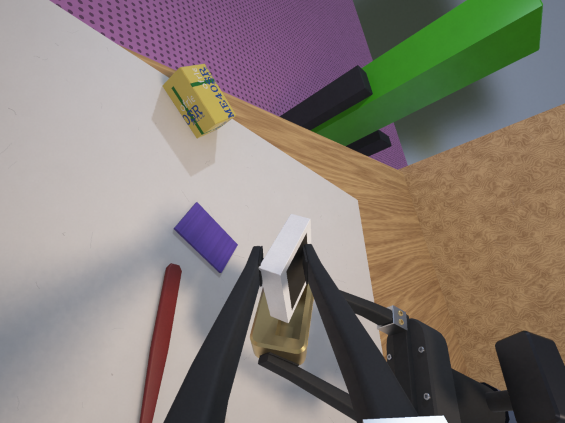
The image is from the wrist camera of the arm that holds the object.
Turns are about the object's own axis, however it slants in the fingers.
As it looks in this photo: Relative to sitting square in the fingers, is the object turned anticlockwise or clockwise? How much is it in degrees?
Clockwise, 27°
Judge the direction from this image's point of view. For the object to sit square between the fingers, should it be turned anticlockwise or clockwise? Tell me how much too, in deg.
Anticlockwise, 27°
